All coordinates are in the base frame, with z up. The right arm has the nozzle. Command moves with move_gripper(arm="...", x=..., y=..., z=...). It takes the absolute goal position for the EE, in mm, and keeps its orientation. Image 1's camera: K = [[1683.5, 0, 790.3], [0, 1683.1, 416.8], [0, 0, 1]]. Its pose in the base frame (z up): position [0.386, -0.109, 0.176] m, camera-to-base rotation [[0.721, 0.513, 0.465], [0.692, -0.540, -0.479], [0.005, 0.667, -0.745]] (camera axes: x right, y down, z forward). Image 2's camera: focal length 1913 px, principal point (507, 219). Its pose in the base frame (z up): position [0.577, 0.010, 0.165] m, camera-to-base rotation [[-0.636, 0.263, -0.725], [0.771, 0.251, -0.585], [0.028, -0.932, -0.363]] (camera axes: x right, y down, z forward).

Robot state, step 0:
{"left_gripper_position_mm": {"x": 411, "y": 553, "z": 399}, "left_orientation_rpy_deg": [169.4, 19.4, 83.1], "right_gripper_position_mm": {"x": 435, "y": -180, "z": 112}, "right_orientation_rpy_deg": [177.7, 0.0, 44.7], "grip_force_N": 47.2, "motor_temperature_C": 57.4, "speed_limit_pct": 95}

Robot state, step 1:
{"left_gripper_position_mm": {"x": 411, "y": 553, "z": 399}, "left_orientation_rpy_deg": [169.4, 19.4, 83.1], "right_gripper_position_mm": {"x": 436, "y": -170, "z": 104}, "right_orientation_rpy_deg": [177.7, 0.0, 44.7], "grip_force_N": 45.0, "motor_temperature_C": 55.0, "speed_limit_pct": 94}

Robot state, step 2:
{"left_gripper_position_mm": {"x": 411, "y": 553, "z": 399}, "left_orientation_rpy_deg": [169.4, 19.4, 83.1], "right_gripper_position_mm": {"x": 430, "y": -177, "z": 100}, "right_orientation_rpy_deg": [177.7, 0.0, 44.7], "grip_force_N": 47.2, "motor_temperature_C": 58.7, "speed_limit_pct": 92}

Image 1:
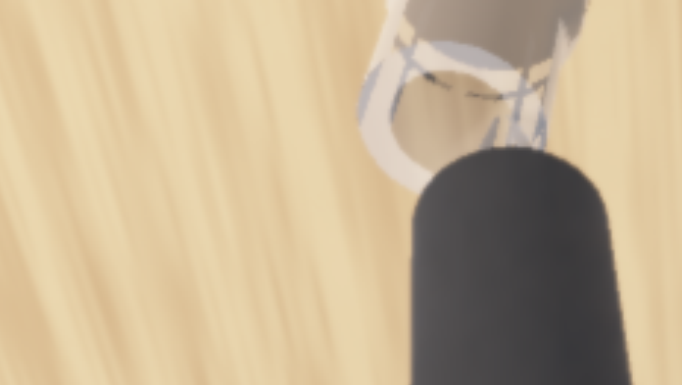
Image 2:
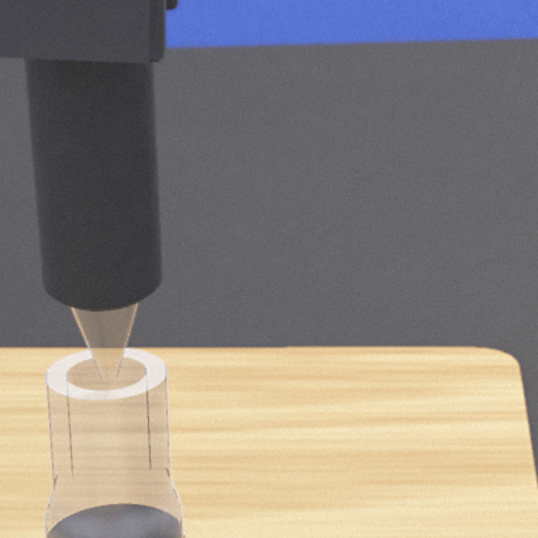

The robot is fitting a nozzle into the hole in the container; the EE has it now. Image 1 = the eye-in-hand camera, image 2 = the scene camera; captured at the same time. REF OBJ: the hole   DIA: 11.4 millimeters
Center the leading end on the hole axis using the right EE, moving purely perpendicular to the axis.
move_gripper(arm="right", x=427, y=-181, z=100)
